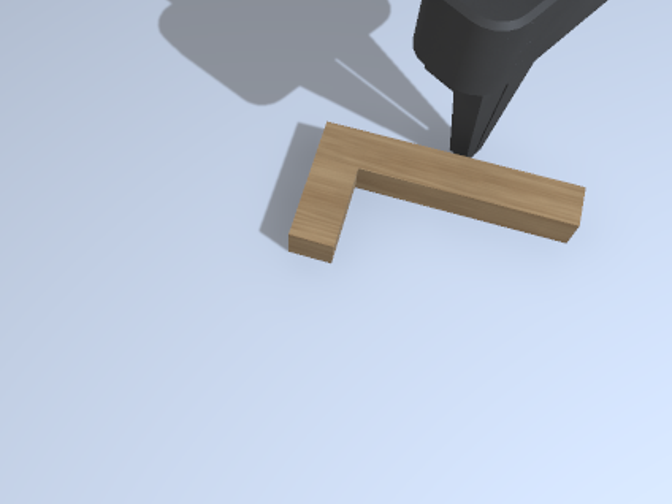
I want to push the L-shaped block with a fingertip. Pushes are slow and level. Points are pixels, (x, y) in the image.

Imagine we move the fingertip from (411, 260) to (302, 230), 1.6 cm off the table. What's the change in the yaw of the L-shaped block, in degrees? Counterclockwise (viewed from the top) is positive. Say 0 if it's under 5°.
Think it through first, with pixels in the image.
In the image, it goes mostly left.
The center of mass is at (414, 188). Projected to the push's height, it's at (415, 184).
The push's line passes below the center of mass.
Pushing left, below the center of mass, turns it clockwise.
Answer: -15
